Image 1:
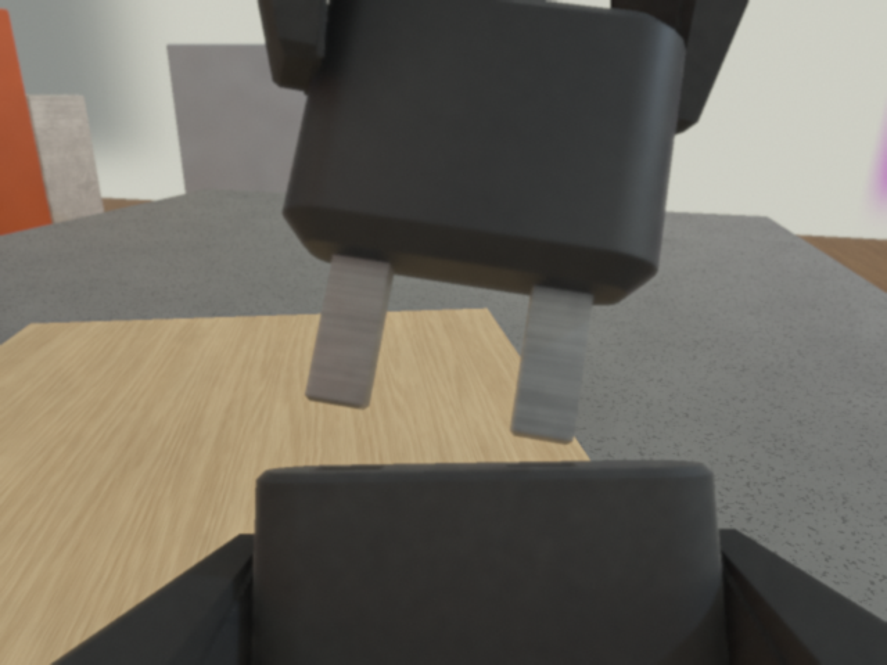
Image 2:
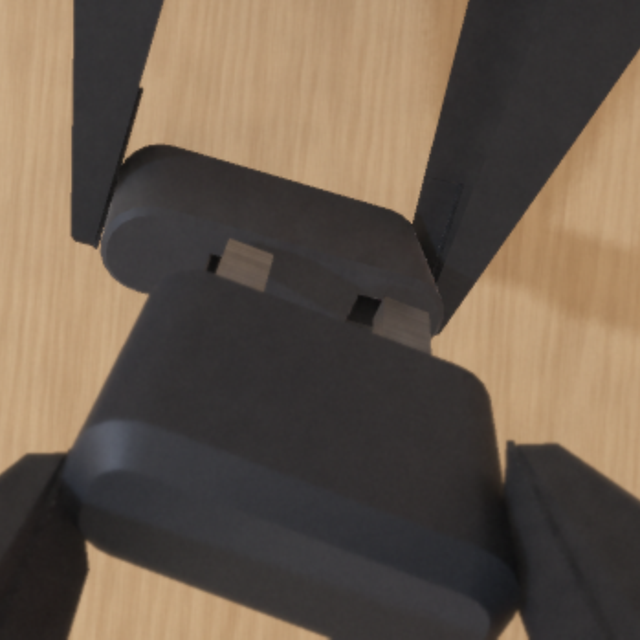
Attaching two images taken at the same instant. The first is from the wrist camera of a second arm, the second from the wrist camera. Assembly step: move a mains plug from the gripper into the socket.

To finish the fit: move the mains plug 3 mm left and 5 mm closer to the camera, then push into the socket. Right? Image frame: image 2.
No. That move goes the wrong way. Swing the mains plug's back end 10° right and 4° farther from the camera, pivoting on its tip. Shift the mains plug 3 mm left and 5 mm farther from the camera. Then push it straight in.

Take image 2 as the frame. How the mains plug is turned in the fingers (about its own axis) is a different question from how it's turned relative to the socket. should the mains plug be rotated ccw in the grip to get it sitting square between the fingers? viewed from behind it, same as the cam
yes

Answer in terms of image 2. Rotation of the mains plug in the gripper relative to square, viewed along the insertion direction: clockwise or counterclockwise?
Clockwise

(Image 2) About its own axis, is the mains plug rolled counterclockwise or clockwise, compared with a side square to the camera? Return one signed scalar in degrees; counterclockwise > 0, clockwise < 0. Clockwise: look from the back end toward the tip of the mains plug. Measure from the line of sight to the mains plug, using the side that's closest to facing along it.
-13

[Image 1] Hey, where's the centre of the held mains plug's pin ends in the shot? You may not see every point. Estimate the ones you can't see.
[437, 422]

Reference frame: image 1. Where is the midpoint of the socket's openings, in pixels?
[444, 466]

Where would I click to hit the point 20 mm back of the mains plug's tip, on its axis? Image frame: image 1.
[467, 243]

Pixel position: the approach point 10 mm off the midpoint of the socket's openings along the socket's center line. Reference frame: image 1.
[442, 379]

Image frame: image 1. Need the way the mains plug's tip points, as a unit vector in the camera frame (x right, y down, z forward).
[-0.17, 0.98, -0.14]

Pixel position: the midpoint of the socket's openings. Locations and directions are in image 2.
[304, 295]

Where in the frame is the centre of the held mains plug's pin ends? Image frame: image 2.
[324, 285]

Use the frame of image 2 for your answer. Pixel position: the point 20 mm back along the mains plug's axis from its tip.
[310, 377]

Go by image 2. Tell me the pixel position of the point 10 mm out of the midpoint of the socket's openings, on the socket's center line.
[310, 339]

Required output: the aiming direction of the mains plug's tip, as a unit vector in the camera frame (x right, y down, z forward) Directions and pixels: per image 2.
[0.17, -0.43, 0.89]

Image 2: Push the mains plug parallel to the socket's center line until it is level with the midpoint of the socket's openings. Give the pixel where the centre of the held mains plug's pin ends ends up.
[320, 265]

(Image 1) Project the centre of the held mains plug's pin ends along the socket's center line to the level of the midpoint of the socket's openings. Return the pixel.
[437, 470]
